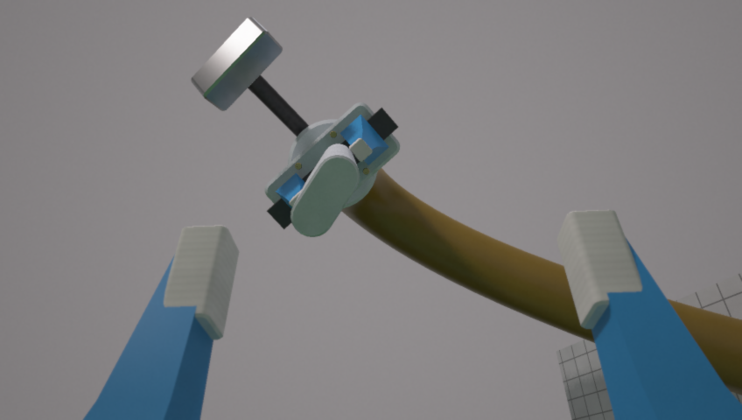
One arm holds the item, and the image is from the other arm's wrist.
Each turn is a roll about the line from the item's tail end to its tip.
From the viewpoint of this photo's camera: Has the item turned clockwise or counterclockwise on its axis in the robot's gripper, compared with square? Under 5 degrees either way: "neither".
Counterclockwise

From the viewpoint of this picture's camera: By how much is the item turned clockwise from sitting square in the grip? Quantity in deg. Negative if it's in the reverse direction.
-15
